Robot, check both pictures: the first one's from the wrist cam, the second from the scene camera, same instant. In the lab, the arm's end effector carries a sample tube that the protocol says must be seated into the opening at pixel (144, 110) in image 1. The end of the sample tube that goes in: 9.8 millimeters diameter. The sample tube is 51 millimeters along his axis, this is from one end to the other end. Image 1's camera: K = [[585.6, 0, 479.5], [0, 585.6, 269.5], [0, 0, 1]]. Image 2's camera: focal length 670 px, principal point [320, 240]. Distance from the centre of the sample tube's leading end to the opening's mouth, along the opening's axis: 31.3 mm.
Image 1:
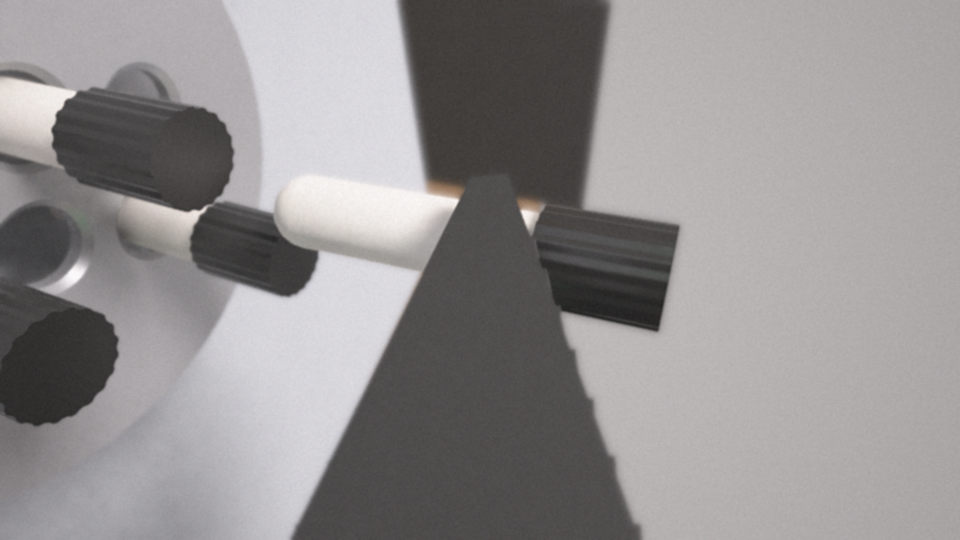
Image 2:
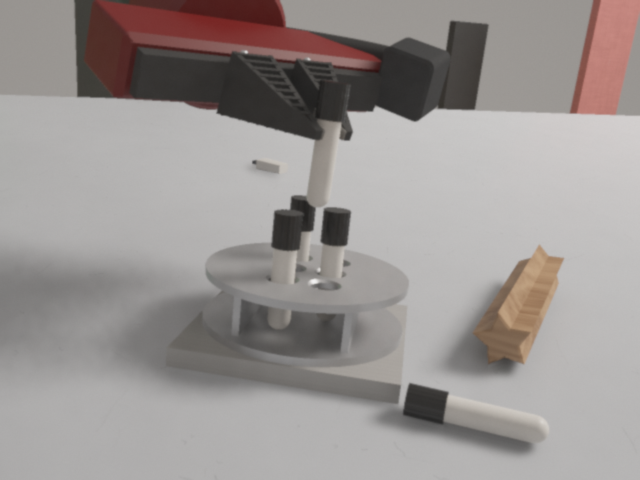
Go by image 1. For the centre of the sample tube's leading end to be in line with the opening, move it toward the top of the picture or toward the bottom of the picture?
Up

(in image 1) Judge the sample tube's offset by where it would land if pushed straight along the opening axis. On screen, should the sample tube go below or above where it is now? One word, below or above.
above

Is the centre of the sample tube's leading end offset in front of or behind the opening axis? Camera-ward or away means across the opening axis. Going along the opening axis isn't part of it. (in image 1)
In front

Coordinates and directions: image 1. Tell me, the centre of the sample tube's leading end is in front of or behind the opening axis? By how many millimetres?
4 mm in front

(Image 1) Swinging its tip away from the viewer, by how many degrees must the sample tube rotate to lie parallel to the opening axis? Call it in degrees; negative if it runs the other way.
0.3

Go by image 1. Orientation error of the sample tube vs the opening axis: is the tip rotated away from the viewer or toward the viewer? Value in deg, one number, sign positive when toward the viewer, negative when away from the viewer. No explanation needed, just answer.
0.3

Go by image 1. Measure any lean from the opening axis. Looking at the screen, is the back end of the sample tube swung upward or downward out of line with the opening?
upward

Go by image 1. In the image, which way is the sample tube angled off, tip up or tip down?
Tip down
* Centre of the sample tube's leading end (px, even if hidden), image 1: [282, 206]
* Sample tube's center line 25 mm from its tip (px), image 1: [450, 238]
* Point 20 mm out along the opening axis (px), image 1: [246, 131]
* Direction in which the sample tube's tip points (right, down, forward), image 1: [-0.94, -0.19, 0.30]
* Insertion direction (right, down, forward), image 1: [-0.92, -0.24, 0.30]
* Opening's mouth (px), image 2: [324, 284]
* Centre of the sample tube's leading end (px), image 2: [316, 206]
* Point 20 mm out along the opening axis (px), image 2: [329, 238]
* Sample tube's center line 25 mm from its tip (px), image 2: [325, 147]
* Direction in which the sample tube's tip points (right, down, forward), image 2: [-0.15, 0.95, 0.27]
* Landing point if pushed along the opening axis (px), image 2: [309, 278]
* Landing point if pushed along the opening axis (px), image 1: [114, 163]

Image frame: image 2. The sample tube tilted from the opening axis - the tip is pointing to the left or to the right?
Left

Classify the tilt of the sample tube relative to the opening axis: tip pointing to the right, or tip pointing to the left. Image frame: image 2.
Left

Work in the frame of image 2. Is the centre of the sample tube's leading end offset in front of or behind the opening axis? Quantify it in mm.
7 mm behind
